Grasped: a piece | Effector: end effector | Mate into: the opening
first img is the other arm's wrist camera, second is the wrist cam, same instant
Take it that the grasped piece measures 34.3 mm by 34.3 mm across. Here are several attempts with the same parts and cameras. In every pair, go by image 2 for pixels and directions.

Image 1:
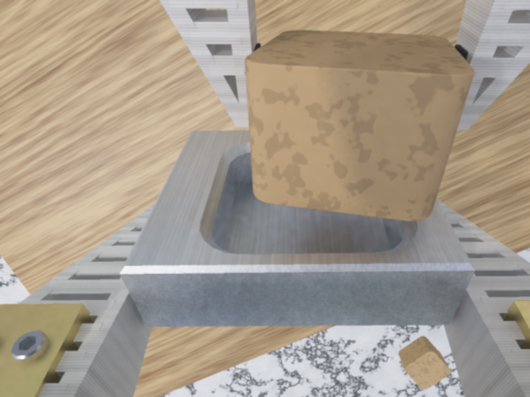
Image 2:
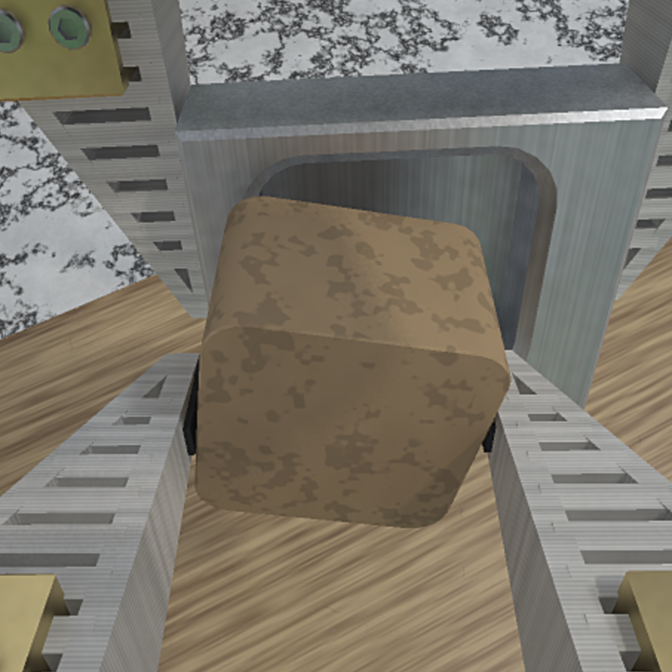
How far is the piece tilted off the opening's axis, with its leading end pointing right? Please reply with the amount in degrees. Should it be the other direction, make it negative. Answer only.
2
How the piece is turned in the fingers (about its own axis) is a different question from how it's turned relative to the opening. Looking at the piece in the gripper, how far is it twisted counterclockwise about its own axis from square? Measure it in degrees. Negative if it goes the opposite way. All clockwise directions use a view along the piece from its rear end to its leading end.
-10
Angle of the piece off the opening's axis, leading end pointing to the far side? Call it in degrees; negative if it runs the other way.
-4
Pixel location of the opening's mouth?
[396, 290]
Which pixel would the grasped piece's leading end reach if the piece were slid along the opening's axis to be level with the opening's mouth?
[338, 295]

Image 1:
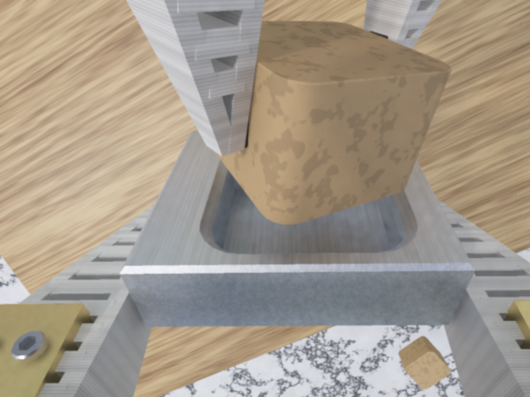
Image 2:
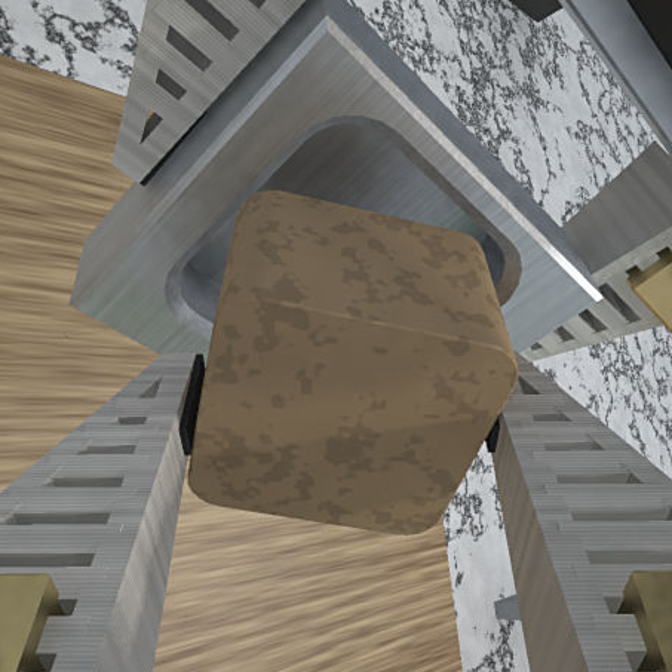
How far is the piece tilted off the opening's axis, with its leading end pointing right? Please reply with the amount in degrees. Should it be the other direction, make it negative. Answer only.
5
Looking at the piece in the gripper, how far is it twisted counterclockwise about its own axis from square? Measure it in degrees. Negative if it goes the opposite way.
-15
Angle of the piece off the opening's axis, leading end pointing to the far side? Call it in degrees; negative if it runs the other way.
6
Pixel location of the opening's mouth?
[345, 287]
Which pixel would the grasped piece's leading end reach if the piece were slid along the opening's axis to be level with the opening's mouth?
[337, 295]

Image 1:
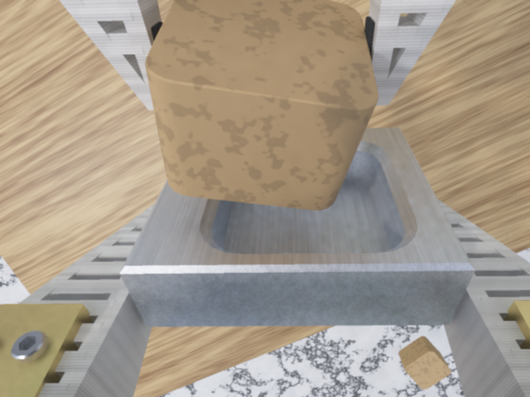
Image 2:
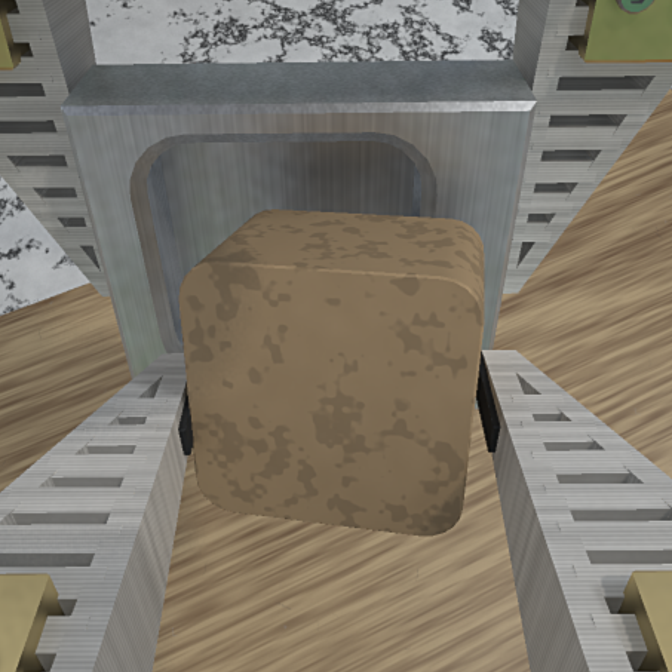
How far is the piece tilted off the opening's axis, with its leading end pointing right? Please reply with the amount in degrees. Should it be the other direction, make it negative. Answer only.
11
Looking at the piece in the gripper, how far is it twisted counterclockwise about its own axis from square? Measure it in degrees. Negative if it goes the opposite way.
-1
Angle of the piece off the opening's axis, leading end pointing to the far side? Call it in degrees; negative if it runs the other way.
14
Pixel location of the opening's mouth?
[288, 272]
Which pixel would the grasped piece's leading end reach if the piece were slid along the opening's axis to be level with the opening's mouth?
[356, 297]
